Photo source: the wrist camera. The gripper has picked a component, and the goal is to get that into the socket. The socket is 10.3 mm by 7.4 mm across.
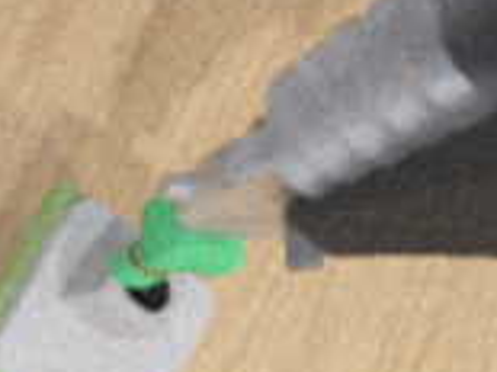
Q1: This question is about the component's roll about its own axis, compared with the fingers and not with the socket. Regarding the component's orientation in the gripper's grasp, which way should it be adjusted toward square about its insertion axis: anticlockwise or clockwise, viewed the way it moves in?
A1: Clockwise
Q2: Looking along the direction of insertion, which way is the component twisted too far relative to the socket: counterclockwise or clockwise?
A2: counterclockwise
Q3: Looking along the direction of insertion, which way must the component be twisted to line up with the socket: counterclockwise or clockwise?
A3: clockwise
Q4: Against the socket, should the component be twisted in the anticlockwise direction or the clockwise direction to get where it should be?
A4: clockwise
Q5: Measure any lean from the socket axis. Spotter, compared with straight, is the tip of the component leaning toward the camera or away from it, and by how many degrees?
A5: Away from the camera, 5°
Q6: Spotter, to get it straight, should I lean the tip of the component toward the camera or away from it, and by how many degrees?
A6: Toward the camera, 5°
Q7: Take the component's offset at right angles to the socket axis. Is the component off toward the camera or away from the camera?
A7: toward the camera
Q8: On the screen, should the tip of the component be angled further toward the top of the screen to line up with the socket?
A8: Yes
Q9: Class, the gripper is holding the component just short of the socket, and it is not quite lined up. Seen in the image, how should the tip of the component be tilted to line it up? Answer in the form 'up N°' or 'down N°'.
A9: up 12°
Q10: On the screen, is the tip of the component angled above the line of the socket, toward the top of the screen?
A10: No
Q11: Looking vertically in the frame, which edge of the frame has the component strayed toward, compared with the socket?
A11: The top edge
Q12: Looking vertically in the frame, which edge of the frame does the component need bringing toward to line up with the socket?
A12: The bottom edge
